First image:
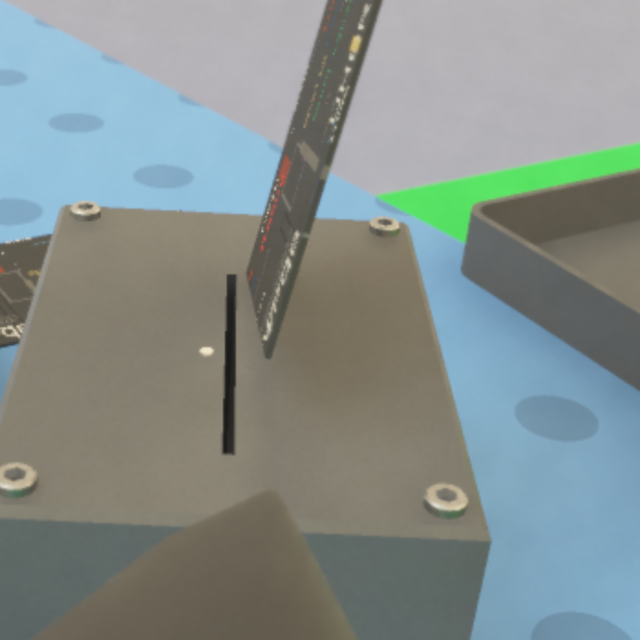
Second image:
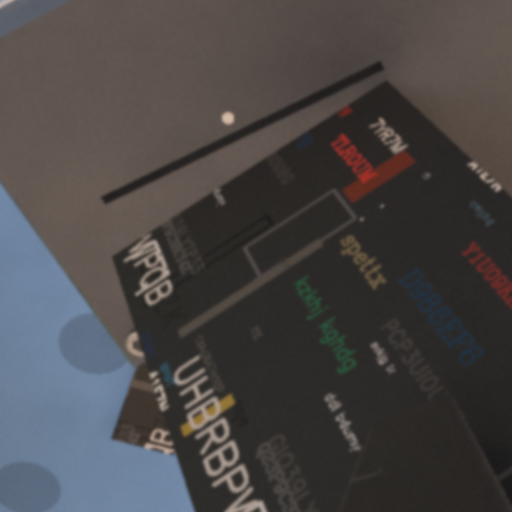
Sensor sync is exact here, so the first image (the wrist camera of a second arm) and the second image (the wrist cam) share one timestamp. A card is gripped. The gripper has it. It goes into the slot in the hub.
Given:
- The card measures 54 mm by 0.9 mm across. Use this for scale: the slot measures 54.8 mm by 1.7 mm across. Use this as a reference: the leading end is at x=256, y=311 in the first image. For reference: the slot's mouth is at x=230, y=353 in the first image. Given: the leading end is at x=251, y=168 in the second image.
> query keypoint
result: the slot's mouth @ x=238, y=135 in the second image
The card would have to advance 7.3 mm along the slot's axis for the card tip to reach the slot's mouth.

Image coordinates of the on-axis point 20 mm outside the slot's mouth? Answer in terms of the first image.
x=237, y=236

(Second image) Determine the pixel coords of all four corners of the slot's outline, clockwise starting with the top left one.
x=103, y=195, x=377, y=62, x=381, y=71, x=108, y=203

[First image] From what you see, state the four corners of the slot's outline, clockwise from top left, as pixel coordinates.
x=226, y=275, x=236, y=276, x=234, y=452, x=222, y=451

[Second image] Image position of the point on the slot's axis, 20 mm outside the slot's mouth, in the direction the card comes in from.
x=233, y=187

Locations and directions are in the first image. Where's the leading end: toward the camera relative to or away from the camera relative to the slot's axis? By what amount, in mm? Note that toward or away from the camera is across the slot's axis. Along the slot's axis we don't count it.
Away, 0.9 mm

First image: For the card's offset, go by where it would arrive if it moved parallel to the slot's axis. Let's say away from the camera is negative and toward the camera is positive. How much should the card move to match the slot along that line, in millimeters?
+0.9 mm

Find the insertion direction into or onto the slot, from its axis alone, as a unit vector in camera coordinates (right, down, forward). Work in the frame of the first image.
[-0.05, 0.83, 0.55]

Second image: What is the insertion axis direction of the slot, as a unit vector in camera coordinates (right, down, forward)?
[-0.01, -0.39, 0.92]

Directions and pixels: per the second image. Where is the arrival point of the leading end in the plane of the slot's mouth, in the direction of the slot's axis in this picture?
x=252, y=150

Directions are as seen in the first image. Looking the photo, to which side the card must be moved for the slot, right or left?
Left

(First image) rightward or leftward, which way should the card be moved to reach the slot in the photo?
leftward

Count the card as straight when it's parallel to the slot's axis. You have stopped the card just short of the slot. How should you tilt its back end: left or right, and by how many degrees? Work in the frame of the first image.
Left, 12.7°

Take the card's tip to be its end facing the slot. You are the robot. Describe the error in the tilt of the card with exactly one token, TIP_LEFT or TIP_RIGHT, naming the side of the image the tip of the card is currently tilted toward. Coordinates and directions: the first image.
TIP_LEFT

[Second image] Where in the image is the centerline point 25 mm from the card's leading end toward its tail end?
x=305, y=252

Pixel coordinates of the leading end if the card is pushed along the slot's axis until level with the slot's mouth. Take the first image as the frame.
x=253, y=352

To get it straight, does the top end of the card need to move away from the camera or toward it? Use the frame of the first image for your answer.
Toward

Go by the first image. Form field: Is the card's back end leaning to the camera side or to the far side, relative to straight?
The back end leans 15.8° to the far side.

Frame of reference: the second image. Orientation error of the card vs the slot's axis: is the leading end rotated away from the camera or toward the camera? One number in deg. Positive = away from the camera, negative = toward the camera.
-3.1

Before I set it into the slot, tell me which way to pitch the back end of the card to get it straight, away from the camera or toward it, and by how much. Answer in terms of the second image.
Toward the camera by 3.1°

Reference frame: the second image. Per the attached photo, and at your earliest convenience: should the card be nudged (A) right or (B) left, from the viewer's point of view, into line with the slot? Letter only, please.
B

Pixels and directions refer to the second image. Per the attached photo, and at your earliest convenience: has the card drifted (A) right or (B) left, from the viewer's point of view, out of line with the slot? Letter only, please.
A
